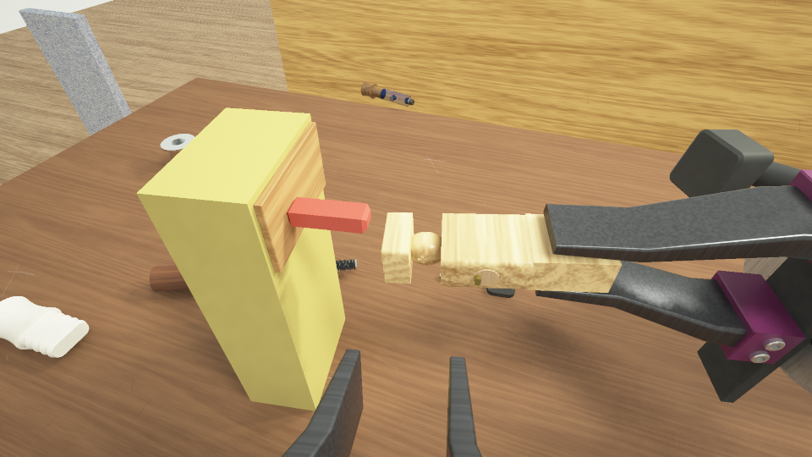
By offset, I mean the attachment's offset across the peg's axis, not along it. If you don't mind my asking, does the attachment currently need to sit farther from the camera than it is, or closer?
closer
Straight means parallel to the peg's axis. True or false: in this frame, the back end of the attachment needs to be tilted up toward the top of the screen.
False
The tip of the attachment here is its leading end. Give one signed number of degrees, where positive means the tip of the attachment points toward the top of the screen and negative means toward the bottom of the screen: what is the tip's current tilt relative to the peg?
-4
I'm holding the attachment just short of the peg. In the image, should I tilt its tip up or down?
Up
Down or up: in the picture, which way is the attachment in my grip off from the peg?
down
